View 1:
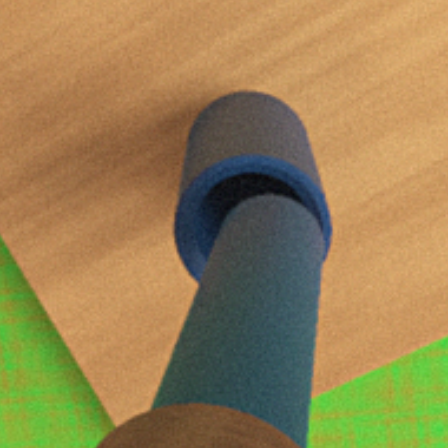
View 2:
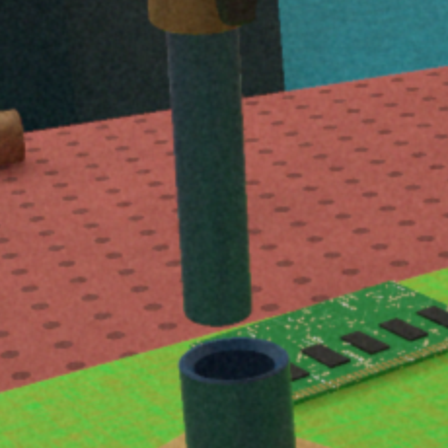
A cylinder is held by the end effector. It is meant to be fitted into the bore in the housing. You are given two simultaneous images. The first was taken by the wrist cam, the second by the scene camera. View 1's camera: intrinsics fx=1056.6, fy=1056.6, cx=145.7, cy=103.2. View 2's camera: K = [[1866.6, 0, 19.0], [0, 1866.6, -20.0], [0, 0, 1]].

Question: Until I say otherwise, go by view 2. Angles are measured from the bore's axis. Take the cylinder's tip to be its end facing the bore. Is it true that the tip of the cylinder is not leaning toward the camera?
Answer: Yes
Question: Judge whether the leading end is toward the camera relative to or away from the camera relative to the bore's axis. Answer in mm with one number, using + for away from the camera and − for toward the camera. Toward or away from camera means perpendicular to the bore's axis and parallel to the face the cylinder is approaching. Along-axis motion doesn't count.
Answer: 1.6
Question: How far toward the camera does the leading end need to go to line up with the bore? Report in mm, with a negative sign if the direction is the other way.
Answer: 1.6
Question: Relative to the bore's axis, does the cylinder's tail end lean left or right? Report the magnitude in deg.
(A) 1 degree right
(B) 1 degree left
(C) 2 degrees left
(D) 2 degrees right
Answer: D
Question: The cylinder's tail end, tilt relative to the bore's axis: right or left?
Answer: right
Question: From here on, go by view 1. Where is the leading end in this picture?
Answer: (270, 245)
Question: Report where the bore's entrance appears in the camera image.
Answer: (252, 231)
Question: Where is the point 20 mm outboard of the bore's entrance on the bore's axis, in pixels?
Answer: (255, 282)
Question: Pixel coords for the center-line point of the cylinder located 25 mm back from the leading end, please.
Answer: (254, 317)
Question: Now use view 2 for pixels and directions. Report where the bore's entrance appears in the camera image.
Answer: (233, 358)
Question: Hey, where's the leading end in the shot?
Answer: (218, 309)
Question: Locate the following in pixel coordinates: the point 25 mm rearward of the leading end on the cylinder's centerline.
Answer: (212, 202)
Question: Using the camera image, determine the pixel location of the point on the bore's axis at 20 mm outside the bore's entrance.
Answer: (225, 270)
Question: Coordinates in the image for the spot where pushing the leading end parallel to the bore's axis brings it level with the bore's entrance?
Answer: (222, 356)
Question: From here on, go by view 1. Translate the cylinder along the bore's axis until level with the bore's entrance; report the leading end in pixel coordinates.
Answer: (268, 220)
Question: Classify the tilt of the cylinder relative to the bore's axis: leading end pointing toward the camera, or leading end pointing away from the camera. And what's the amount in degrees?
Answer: away, 1 degree
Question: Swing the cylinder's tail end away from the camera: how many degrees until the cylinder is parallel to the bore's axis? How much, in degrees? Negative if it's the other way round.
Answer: 1
